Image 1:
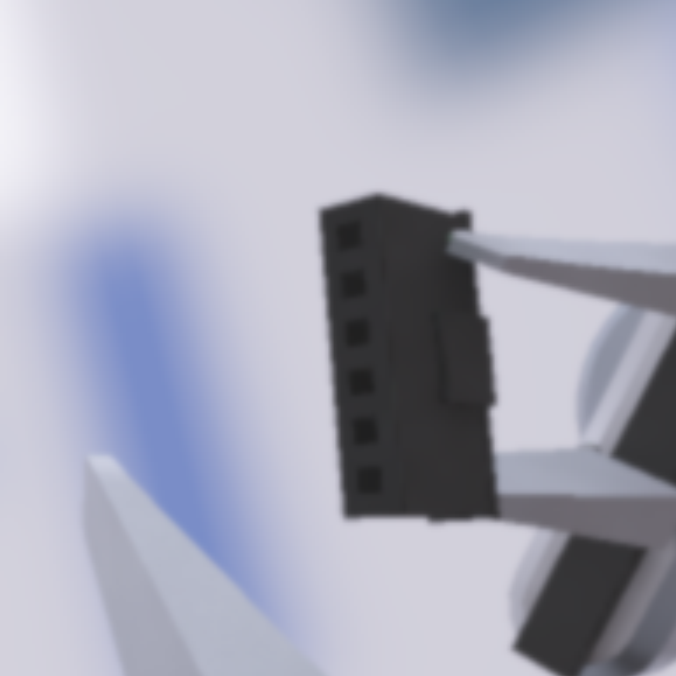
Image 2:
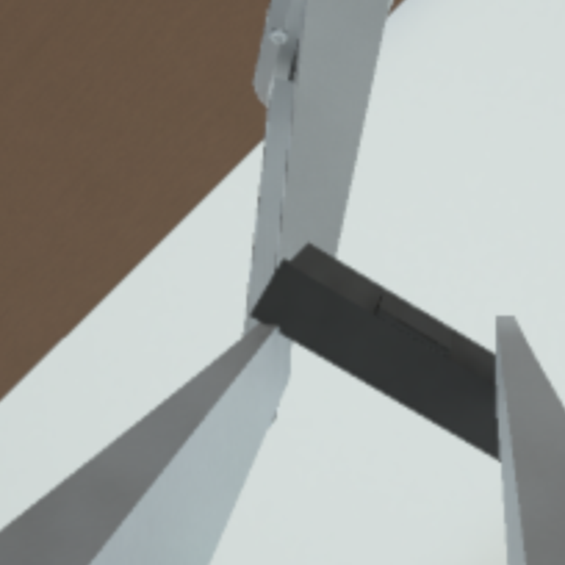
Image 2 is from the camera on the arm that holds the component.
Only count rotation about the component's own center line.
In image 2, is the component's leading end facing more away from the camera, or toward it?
away
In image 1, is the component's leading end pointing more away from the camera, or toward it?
toward
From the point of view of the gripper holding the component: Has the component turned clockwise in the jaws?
yes
